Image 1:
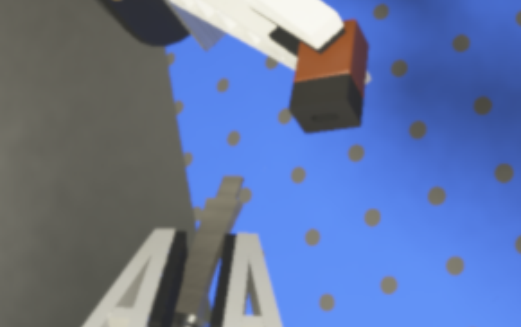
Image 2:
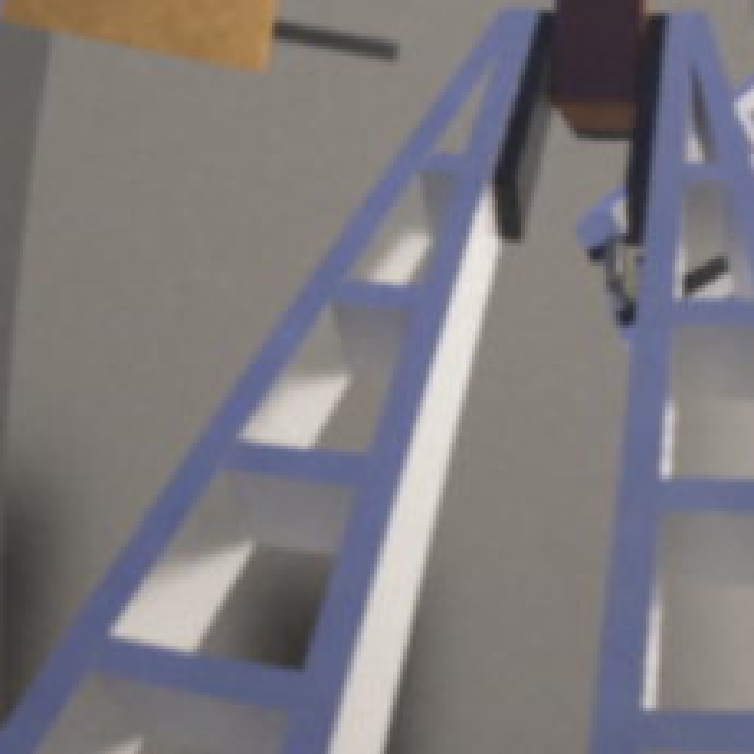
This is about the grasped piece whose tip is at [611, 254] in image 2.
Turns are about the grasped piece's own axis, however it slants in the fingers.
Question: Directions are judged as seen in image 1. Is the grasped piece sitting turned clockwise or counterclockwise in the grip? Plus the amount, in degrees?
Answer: Counterclockwise, 26 degrees

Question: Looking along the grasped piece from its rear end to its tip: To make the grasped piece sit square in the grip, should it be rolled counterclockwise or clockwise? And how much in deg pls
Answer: Clockwise, 26 degrees

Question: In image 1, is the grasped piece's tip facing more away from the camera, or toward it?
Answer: Away
